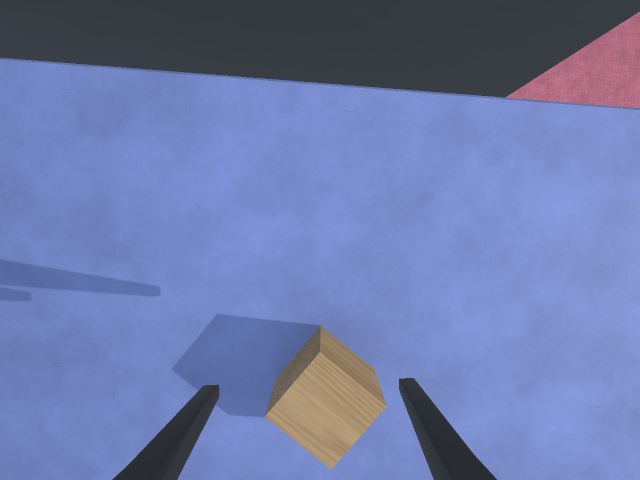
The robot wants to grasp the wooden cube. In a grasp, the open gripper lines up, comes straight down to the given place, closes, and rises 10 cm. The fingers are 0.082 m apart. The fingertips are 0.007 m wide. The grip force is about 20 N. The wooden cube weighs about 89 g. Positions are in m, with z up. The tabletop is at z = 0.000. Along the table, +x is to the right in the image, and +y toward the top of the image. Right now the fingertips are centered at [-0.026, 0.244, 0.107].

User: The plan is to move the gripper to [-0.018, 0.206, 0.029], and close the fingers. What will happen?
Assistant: It's held firmly, and lifts cleanly.

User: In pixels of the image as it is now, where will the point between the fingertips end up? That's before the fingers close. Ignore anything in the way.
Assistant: [325, 387]

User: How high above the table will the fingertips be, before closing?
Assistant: 0.029 m
